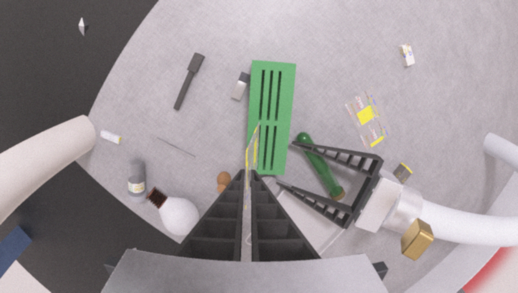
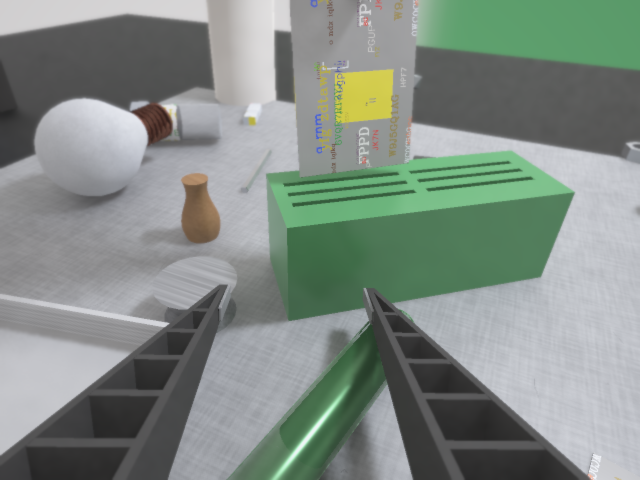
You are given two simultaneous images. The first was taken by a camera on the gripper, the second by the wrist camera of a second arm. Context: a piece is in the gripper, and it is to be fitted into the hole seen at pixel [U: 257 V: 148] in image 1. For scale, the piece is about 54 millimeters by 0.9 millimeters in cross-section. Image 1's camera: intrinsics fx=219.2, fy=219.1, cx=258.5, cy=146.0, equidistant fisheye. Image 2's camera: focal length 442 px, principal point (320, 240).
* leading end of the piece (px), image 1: (258, 144)
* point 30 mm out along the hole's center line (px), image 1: (258, 158)
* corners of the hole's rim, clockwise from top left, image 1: (258, 124), (261, 125), (257, 169), (255, 169)
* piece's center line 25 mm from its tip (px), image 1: (255, 152)
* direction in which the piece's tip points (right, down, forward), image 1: [0.11, -0.36, 0.93]
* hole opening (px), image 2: (343, 178)
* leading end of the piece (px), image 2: (355, 170)
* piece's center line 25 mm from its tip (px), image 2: (356, 115)
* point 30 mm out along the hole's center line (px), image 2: (347, 115)
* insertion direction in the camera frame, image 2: [-0.03, 0.82, 0.57]
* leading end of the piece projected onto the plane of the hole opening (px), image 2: (355, 177)
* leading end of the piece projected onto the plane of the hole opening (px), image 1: (258, 143)

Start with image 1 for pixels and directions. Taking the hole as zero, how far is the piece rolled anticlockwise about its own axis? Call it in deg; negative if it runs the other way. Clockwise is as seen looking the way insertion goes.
1

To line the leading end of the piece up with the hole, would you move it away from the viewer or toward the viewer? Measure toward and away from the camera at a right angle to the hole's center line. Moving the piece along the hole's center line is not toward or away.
away

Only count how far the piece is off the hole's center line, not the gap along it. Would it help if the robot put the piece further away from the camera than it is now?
Yes

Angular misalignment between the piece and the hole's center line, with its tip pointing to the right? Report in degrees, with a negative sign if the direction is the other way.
8

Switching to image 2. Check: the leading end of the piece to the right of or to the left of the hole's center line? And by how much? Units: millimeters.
right, 5.7 mm

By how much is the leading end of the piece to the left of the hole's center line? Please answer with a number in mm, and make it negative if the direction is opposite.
-5.7
